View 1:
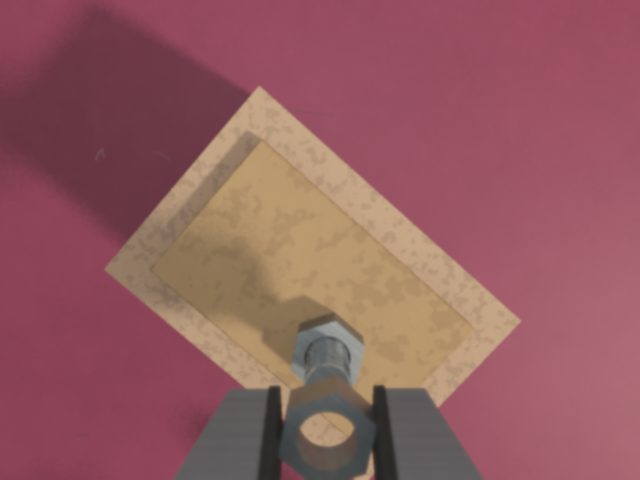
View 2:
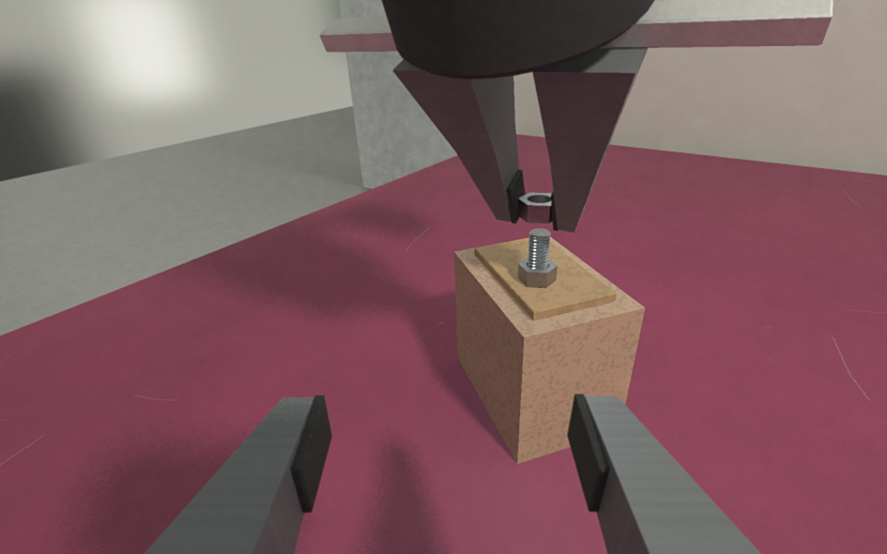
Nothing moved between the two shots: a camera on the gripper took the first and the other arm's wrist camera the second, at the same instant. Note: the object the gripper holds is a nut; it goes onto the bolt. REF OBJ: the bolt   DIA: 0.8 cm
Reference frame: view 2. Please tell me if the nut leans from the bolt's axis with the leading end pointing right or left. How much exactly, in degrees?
0°
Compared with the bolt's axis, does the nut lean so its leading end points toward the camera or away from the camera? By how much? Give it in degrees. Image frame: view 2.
0°
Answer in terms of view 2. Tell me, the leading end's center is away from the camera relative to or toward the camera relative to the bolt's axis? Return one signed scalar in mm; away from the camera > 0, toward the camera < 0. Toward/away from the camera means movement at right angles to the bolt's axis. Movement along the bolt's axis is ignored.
-2
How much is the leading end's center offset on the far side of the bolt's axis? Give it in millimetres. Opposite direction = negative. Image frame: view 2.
-2
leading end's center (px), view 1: [327, 419]
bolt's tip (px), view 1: [327, 386]
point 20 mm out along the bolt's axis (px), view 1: [328, 446]
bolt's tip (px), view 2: [539, 232]
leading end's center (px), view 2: [538, 216]
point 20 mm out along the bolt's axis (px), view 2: [543, 179]
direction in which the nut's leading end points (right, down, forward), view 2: [0.04, 0.87, 0.49]
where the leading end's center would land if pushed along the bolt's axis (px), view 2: [537, 234]
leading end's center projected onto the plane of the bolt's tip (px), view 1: [326, 400]
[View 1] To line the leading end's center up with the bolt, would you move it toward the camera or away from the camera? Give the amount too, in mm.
2 mm toward
